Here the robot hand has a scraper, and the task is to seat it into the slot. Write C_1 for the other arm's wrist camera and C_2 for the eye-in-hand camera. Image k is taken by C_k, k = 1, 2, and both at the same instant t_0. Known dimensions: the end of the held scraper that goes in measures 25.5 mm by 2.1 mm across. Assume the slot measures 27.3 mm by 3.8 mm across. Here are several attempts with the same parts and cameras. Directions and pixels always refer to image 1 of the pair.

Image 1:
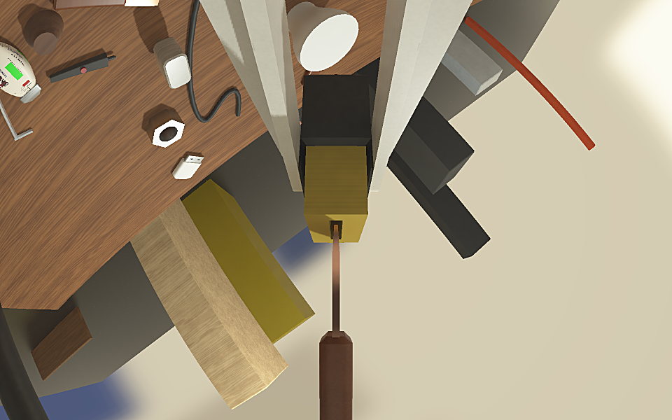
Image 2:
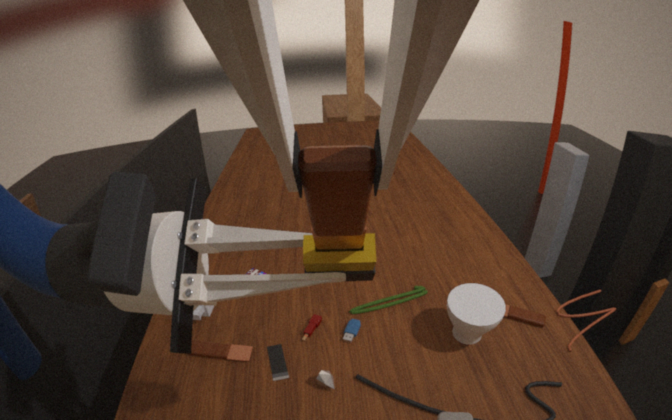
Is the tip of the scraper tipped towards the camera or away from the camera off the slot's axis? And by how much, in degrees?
0 degrees

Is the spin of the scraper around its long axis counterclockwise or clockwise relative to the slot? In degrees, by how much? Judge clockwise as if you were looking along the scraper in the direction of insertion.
0 degrees

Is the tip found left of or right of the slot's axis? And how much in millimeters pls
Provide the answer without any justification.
0.0 mm

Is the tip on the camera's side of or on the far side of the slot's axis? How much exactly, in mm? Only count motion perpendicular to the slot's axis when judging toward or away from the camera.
0.0 mm

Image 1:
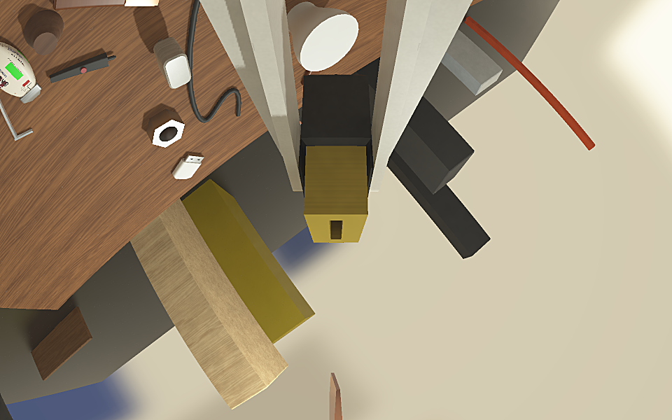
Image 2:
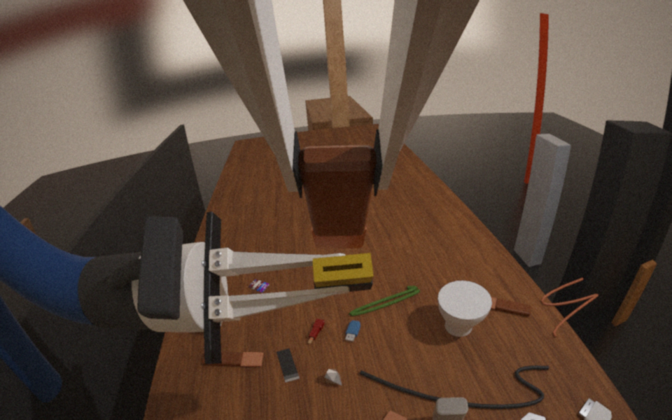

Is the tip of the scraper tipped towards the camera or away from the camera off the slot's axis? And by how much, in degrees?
0 degrees

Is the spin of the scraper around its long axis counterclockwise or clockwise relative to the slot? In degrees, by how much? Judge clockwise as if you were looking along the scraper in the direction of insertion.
4 degrees clockwise

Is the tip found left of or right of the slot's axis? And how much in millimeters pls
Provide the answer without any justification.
0.3 mm left

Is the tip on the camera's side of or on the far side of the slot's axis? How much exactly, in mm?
2.2 mm to the camera's side

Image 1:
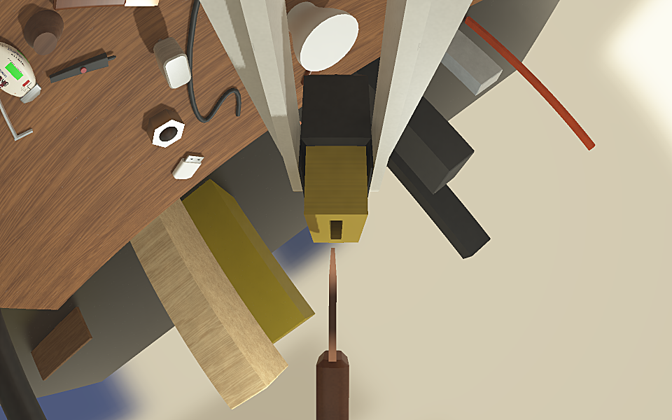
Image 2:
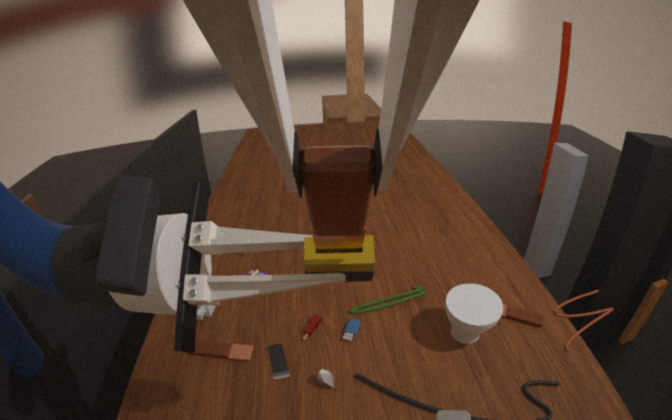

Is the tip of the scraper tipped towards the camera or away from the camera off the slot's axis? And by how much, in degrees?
0 degrees

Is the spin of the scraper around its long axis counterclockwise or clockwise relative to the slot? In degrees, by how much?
0 degrees

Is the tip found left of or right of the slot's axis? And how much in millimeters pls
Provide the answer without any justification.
0.8 mm left

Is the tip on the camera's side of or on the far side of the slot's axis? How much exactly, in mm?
0.0 mm

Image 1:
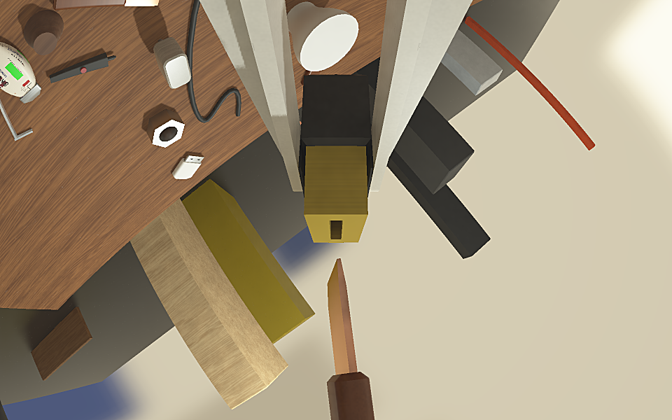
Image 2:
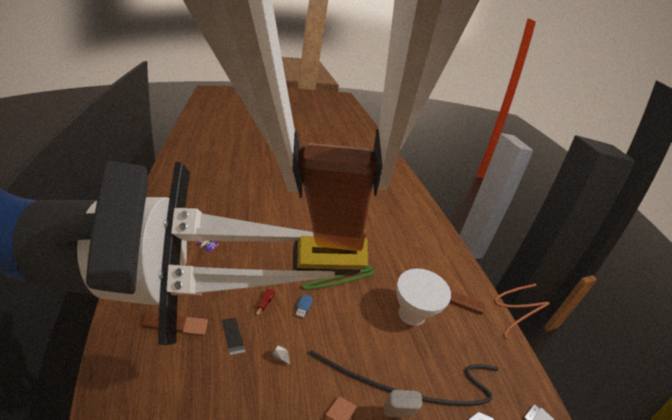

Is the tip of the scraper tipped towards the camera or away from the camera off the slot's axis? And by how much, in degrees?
12 degrees away

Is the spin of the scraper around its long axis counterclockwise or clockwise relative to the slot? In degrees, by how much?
8 degrees clockwise

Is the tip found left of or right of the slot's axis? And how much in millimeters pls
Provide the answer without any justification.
0.8 mm left

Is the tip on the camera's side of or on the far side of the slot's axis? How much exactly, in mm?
0.1 mm to the camera's side

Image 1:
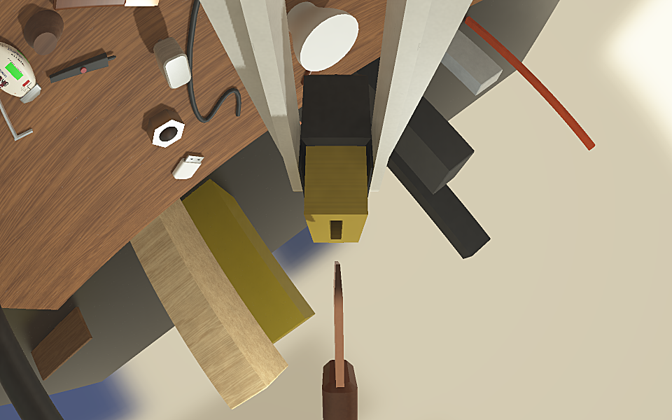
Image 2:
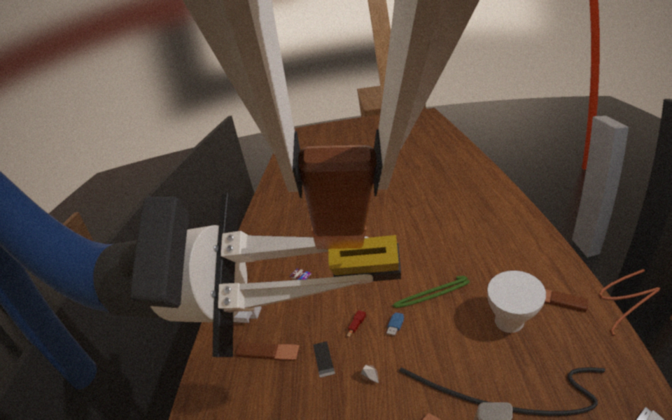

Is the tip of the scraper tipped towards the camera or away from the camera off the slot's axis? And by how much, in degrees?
9 degrees towards

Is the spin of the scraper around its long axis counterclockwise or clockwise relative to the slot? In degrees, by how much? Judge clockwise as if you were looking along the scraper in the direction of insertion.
1 degree clockwise

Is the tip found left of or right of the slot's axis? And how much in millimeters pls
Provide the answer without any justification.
0.3 mm right

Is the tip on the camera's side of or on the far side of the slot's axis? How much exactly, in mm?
11.8 mm to the camera's side

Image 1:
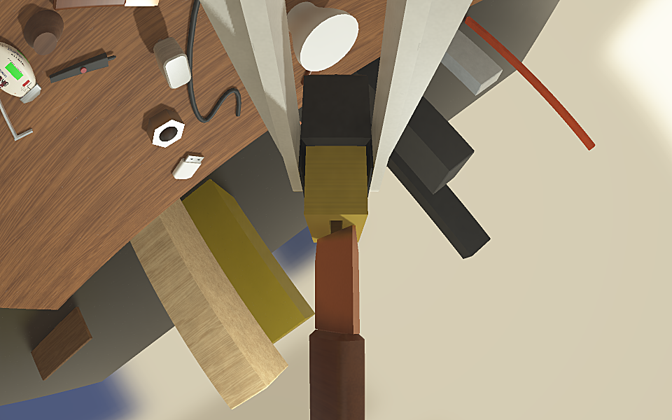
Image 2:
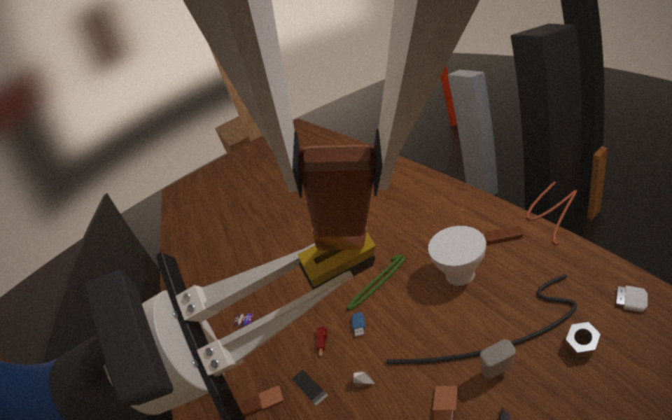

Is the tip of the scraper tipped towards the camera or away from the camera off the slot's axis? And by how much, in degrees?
0 degrees

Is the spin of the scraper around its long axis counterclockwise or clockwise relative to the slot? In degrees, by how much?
28 degrees clockwise

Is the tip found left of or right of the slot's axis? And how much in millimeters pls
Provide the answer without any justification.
0.5 mm left

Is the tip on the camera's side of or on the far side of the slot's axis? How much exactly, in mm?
1.9 mm to the far side
